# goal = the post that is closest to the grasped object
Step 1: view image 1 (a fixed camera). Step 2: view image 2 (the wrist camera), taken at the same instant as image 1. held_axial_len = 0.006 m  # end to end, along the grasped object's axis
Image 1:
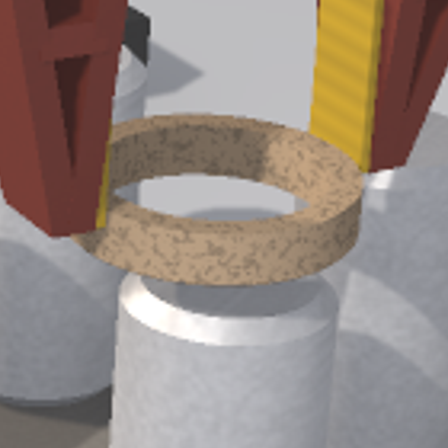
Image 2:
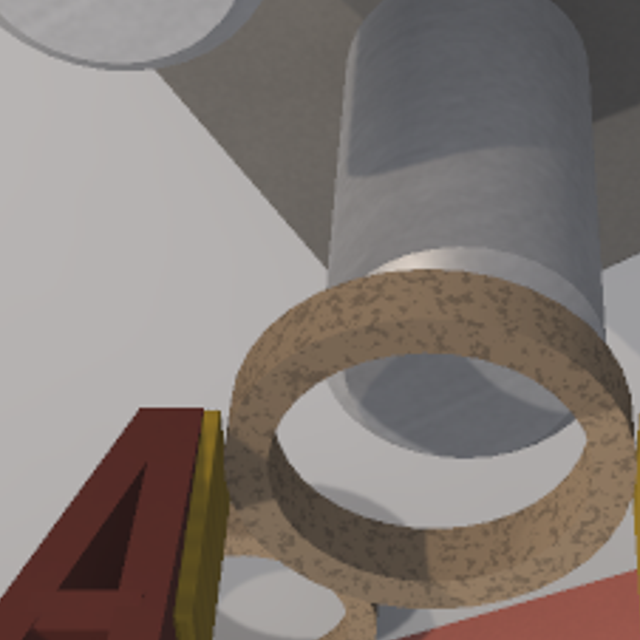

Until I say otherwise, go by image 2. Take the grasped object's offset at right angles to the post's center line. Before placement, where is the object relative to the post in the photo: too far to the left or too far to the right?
It's too far to the left.
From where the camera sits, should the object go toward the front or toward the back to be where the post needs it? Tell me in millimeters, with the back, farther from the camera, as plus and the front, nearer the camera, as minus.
+1.0 mm
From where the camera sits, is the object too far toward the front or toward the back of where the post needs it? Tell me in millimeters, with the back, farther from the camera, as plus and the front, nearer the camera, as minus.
-1.0 mm
